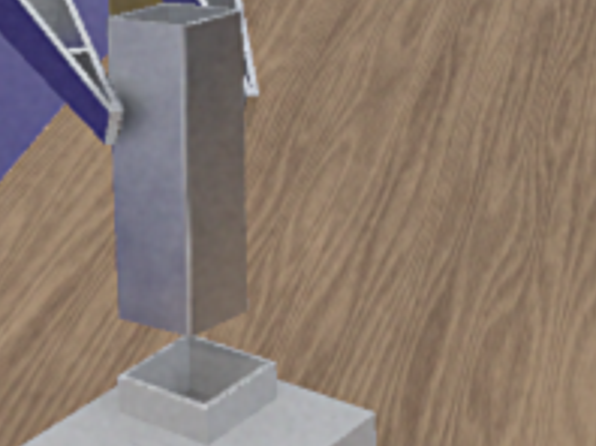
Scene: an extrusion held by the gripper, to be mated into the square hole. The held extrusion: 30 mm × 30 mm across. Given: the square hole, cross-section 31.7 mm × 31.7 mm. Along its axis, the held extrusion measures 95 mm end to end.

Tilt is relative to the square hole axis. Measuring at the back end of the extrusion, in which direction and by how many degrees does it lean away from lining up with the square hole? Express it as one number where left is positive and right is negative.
-2°
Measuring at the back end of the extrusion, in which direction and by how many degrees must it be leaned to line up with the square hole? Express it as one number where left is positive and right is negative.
+2°
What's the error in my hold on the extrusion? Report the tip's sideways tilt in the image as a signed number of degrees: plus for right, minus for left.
-2°
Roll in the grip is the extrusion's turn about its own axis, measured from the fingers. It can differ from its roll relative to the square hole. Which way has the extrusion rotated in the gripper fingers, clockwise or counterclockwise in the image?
Counterclockwise
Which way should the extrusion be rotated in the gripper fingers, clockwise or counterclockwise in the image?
Clockwise
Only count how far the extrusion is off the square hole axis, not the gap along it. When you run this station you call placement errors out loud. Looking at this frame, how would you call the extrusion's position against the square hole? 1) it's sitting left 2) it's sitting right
1
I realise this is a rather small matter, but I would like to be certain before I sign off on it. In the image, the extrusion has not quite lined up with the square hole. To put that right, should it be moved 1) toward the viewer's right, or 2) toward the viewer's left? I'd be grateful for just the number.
1
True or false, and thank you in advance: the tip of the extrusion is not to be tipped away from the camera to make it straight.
False
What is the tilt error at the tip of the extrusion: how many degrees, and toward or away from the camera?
8° toward the camera
